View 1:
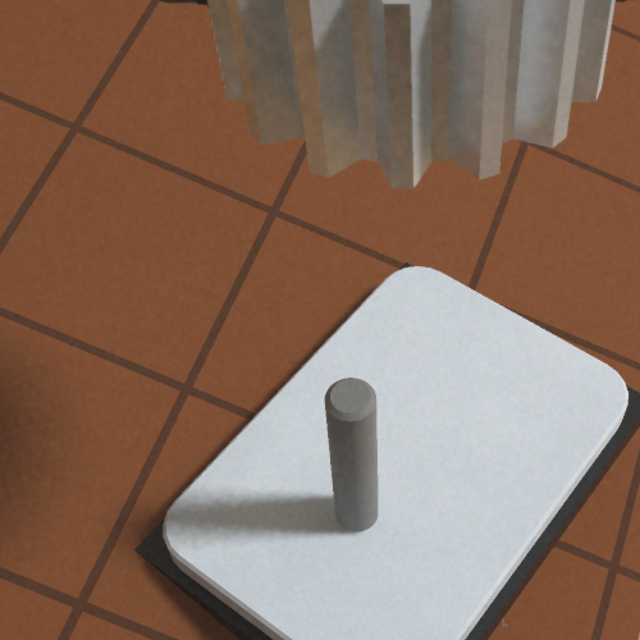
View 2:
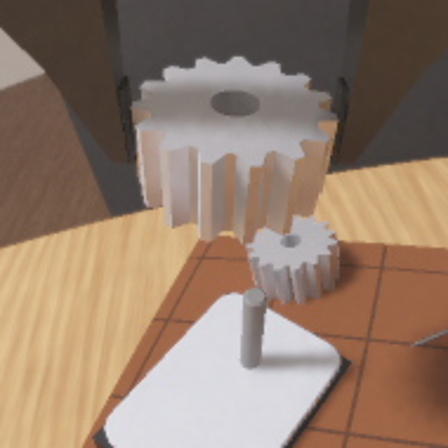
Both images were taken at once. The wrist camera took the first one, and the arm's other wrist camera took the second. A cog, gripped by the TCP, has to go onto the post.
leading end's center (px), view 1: (412, 56)
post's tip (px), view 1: (350, 396)
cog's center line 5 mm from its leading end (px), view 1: (411, 22)
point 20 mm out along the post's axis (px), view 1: (346, 326)
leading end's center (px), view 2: (231, 177)
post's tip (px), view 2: (255, 295)
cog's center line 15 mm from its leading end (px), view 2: (233, 132)
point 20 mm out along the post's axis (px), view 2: (258, 258)
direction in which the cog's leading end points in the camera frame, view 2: [-0.02, 0.51, 0.86]
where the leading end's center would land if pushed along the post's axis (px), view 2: (229, 319)
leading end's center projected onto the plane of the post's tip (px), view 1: (405, 344)

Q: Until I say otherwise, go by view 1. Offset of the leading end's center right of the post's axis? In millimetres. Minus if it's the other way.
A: 9.8

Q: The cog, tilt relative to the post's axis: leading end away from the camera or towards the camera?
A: towards

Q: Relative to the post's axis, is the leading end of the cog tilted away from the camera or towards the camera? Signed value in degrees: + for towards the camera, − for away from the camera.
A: 2.8

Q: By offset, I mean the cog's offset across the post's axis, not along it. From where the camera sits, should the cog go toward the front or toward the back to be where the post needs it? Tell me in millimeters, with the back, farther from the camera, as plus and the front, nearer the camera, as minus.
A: -10.7 mm

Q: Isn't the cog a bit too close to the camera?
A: No

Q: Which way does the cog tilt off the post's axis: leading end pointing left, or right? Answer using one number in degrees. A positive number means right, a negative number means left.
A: 1.9

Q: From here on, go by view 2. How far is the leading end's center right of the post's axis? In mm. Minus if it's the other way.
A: -8.9

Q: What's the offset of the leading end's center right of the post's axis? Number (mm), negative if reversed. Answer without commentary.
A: -8.9
